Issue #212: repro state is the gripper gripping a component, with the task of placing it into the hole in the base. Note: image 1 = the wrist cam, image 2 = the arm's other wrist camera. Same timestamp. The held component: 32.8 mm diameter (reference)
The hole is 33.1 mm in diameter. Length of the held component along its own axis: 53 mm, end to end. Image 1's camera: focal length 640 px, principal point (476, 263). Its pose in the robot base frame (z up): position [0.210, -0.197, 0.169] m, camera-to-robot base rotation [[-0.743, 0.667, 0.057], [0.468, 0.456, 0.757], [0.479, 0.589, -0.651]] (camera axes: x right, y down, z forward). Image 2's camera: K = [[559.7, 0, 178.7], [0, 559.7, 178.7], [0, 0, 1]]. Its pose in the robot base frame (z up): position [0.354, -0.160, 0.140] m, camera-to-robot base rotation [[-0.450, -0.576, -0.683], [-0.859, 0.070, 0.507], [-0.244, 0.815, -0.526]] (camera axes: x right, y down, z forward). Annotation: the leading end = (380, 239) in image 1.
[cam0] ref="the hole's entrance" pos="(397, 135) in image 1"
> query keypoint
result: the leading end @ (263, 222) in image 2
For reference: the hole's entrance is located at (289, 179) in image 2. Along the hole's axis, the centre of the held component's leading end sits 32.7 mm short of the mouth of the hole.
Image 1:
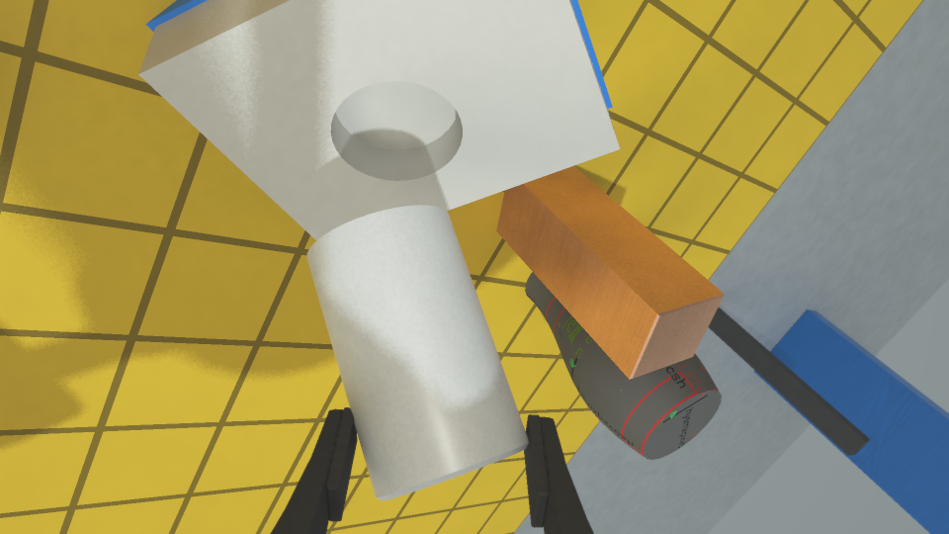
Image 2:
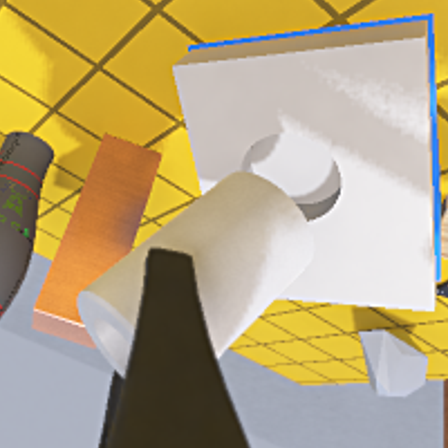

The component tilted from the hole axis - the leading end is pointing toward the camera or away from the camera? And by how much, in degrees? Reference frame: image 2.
toward, 17 deg

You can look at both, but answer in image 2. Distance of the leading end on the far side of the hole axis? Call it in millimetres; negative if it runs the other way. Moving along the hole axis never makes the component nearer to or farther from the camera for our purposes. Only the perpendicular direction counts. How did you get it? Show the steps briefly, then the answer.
Image 2: leading end at (263, 222), hole at (289, 179)
Image 1: leading end at (380, 239), hole at (397, 135)
Let g be the gap along the axis, d the offset away from image 2's camera, and s the offset to the right in image 2
s ≈ -1.4 mm
In image 2 it looks 13.5 mm out along the axis: 0.53 g + 0.85 d + 0.01 s = 13.5
In image 1 it looks 22.8 mm out along the axis: 0.67 g + 0.02 d - 0.74 s = 22.8
Solving: g = 32.6 mm, d = -4.4 mm
Final answer: -4.4

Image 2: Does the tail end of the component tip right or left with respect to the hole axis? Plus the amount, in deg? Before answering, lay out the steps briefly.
Leading end at (263, 222)
50 mm back along its center line: (129, 343)
If it were straight, that would be at (200, 354)
The difference has a component of 72.5 px left
At about 4.61 px/mm, that's 72.5 / 4.61 = 15.7 mm
Its tail end leans asin(15.7 / 50) = 18° that way, so its leading end points right
Final answer: left, 18 deg
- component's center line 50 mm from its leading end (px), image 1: (450, 460)
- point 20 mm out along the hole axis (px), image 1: (398, 193)
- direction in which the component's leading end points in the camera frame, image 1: [-0.33, -0.91, 0.25]
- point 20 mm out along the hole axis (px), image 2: (274, 211)
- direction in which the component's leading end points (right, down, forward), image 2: [0.70, -0.52, 0.50]
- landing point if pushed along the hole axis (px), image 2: (290, 167)
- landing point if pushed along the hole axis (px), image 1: (380, 138)

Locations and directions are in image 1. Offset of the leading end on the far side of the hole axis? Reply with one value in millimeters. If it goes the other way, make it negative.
1.4

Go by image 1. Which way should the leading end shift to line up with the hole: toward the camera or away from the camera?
toward
